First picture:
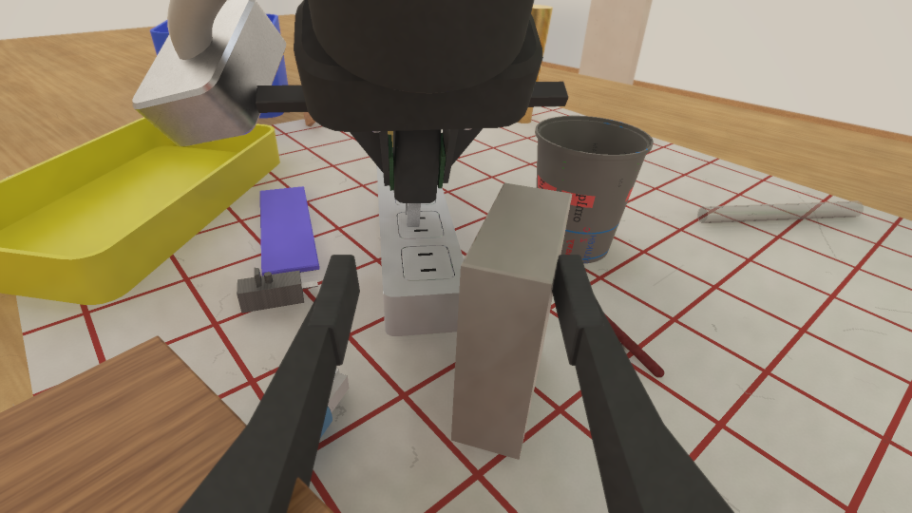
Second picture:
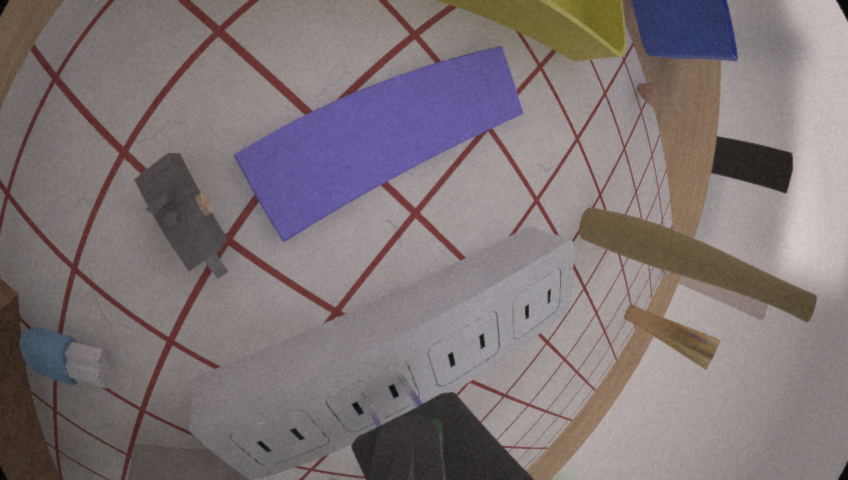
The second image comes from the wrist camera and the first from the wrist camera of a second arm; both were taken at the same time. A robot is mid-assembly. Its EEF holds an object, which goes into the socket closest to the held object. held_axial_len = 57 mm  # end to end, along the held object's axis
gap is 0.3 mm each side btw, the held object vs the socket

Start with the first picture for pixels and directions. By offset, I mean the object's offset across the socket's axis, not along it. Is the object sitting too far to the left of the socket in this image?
Yes
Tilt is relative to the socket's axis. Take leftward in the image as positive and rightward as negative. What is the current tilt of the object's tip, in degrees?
2.8°
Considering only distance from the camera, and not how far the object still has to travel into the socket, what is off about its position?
It is too far from the camera
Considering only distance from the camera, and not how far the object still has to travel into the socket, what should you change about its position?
Move it closer to the camera
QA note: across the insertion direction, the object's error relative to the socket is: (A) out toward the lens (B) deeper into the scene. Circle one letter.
B
